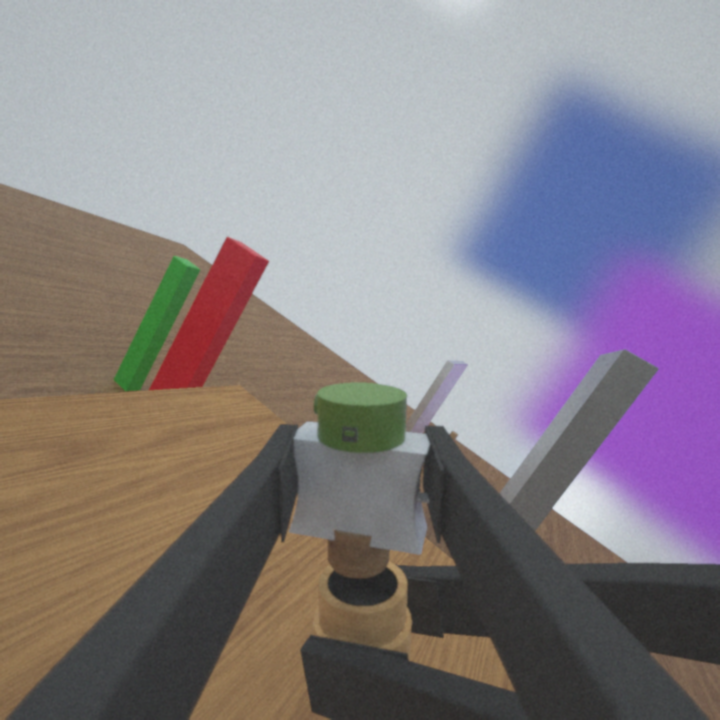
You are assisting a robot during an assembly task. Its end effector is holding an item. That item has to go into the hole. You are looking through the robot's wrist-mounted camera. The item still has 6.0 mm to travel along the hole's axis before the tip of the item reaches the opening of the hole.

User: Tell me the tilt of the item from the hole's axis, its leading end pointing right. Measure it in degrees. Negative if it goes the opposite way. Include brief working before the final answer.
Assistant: Leading end at [358, 559]
50 mm back along its center line: [362, 395]
If it were straight, that would be at [359, 395]
The difference has a component of 3.1 px right
At about 3.62 px/mm, that's 3.1 / 3.62 = 0.9 mm
Its back end leans asin(0.9 / 50) = 1° that way, so its leading end points left
=> -1
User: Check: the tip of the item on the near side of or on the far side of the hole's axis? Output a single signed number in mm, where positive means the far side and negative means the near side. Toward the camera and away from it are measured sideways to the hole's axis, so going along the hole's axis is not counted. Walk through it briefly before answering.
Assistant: Leading end at [358, 559], hole at [362, 581]
Gap along the axis ≈ 6.0 mm
Pushed straight in, it lands at [358, 577]
Its miss has a component of 4.1 px to the far side
Scale that way ≈ 2.19 px/mm
Offset = 4.1 / 2.19 = 1.9 mm
=> 1.9
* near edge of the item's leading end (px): [358, 578]
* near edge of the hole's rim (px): [362, 606]
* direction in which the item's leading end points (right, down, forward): [-0.02, 0.98, 0.18]
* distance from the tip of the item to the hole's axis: 2.3 mm
